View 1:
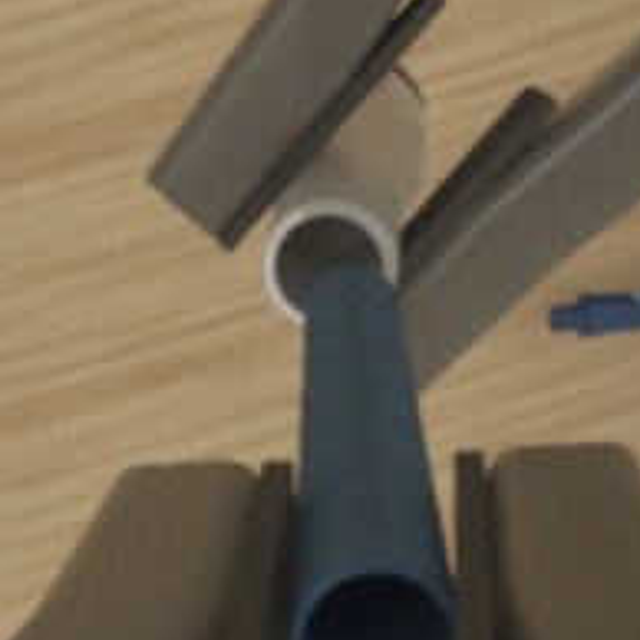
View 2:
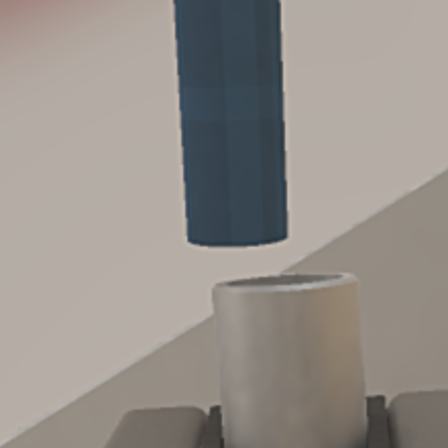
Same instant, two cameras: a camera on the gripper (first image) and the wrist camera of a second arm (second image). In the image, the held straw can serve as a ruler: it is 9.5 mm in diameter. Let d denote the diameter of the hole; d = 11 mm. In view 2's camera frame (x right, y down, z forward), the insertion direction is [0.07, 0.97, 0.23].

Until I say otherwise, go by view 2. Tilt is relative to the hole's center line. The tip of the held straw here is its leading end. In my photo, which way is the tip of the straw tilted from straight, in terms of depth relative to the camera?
Away from the camera
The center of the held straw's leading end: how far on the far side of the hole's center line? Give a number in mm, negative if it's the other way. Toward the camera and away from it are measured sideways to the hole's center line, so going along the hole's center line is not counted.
+1
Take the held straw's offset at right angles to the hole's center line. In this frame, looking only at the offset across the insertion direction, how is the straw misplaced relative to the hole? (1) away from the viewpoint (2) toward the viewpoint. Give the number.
1
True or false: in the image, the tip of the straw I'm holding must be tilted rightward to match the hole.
True
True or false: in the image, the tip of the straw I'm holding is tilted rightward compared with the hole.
False
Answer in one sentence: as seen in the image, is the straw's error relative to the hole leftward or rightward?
Its error is leftward.
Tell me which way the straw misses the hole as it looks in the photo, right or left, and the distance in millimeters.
Left, 4 millimeters
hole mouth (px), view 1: (328, 268)
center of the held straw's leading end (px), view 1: (352, 312)
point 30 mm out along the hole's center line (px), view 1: (313, 353)
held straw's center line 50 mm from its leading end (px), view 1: (359, 410)
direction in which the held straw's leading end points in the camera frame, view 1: [-0.03, -0.28, 0.96]
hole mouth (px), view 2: (284, 279)
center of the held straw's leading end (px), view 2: (237, 238)
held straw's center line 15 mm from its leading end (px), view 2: (230, 71)
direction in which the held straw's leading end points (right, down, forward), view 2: [0.03, 0.94, 0.34]
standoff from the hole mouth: 4 mm
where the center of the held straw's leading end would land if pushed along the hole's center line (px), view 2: (241, 282)
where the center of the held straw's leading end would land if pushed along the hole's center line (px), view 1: (353, 301)
